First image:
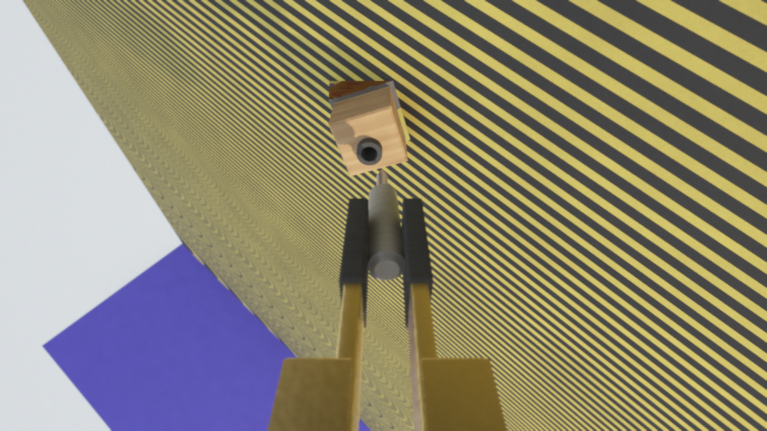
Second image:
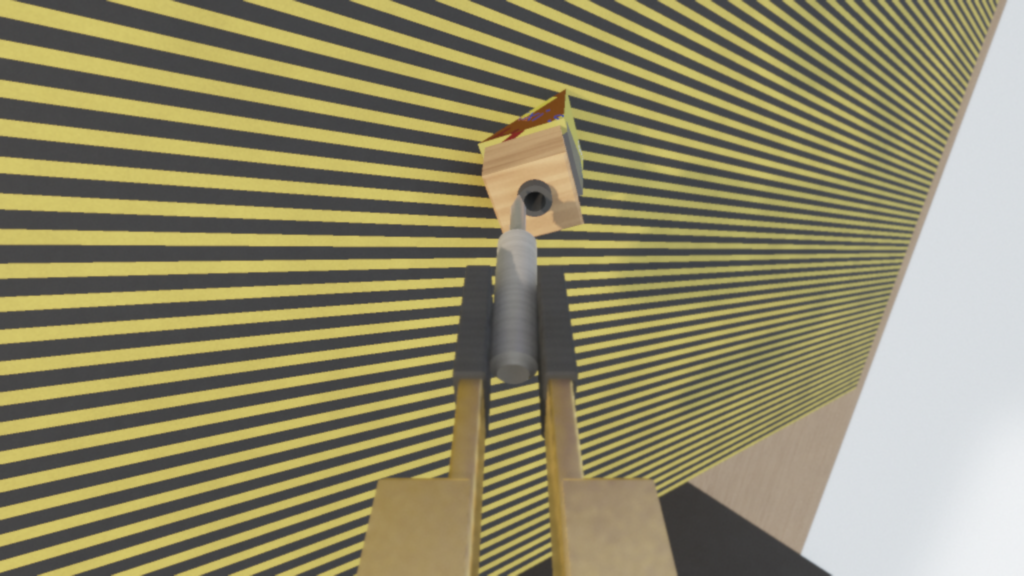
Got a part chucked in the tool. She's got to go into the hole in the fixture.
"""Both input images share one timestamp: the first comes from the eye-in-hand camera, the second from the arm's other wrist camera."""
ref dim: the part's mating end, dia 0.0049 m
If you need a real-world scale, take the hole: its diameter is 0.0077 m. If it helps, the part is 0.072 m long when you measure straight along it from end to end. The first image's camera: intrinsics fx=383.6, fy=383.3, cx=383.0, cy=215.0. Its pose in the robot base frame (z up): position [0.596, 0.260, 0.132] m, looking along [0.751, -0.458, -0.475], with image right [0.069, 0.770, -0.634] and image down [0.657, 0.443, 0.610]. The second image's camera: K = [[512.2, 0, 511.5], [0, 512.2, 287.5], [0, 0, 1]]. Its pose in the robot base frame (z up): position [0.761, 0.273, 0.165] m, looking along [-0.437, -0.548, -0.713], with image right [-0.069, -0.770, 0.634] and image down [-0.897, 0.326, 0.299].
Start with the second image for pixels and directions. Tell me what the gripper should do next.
Tilt the part's rear end 6° toward the viewer, pivoting on its tip. Move the part 0.5 cm to the right and 0.6 cm away from the viewer. Then slide it straight in.
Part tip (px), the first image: [381, 170]
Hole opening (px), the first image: [369, 154]
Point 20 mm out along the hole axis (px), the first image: [367, 177]
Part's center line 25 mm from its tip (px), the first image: [382, 196]
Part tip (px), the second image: [518, 195]
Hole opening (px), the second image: [534, 201]
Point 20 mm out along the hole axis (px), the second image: [537, 231]
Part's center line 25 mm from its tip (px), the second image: [517, 243]
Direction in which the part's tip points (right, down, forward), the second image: [0.03, -0.69, 0.72]
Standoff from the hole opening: 0.6 cm
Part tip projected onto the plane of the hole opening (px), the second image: [518, 187]
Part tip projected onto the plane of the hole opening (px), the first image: [381, 164]

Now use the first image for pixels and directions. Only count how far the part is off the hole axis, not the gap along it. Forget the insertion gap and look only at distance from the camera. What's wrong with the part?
Too far from the camera.

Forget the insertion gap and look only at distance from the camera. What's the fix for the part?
Move it toward the camera.

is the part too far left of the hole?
no

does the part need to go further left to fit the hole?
yes
